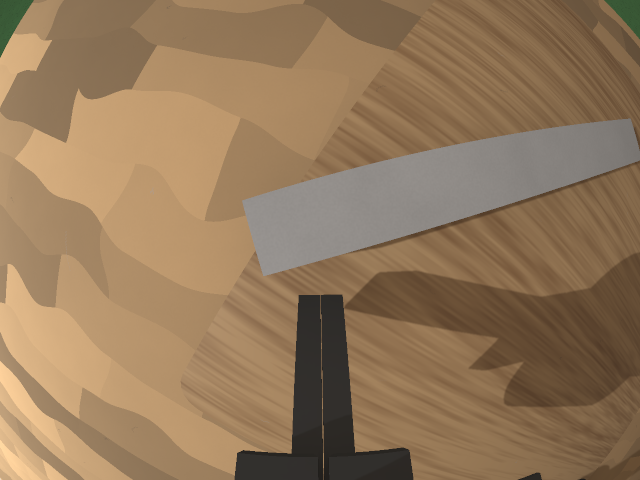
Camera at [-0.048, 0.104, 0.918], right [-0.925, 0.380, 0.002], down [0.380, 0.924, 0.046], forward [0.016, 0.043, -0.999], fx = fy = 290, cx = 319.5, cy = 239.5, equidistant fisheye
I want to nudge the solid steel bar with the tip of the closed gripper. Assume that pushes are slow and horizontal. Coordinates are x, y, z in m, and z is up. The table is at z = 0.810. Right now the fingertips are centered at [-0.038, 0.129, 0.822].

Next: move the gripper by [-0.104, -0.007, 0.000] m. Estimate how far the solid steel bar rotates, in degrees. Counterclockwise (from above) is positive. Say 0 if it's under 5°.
0
